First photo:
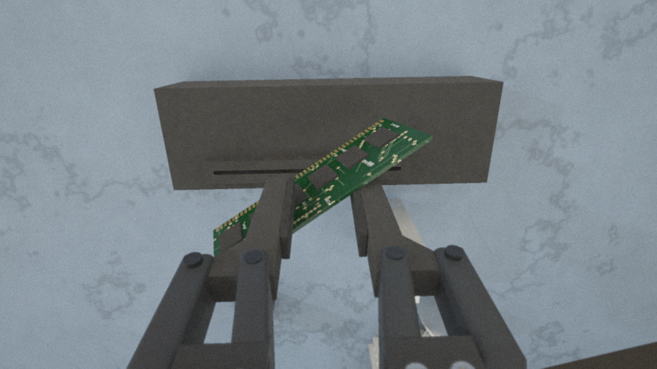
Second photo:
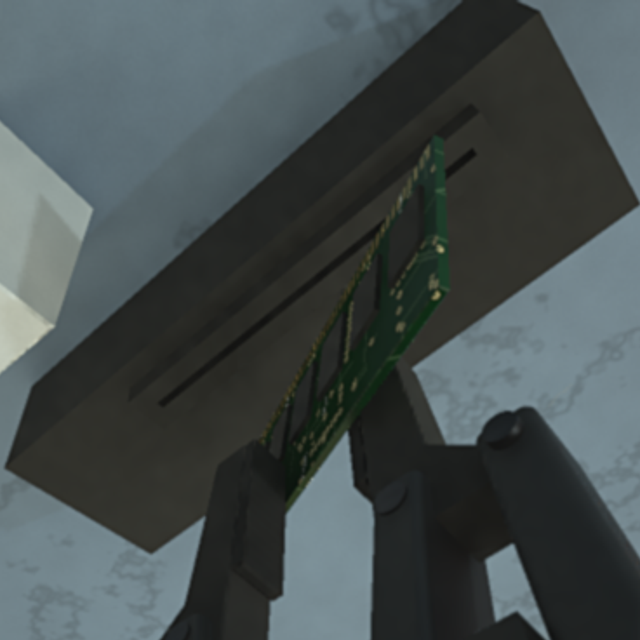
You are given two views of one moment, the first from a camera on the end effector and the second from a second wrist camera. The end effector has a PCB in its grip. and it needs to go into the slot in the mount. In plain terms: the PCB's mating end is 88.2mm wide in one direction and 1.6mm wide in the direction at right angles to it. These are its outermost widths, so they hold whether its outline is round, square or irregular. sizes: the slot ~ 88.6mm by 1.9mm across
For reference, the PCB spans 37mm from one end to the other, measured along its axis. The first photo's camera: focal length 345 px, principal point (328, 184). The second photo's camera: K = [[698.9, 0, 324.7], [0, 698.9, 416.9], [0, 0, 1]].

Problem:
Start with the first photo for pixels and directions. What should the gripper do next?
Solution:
Swing the PCB's back end 16° left and 3° away from the camera, pivoting on its leading end. Roll it 28° clockwise, as seen from its back end. Move the PCB 2.8 mm right and 2.9 mm away from the camera. Then slide it straight in.

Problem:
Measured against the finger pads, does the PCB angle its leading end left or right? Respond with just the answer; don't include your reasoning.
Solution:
Left

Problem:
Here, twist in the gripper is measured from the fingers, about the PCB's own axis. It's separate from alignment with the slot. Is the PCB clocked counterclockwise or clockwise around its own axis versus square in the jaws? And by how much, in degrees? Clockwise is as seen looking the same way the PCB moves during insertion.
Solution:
28° counterclockwise
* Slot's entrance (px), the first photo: (307, 170)
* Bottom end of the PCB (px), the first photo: (301, 173)
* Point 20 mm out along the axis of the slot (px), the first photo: (306, 186)
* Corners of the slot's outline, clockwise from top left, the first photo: (217, 171), (397, 166), (396, 170), (217, 174)
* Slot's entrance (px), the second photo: (302, 290)
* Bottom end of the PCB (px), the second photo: (329, 325)
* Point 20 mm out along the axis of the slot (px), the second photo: (313, 339)
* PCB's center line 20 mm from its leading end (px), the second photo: (319, 398)
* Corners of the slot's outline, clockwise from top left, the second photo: (162, 398), (464, 153), (469, 161), (168, 403)
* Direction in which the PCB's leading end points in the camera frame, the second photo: [0.09, -0.76, 0.65]
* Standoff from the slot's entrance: 13.2 mm
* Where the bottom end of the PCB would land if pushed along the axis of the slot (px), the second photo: (320, 293)
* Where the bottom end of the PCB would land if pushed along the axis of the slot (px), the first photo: (302, 164)
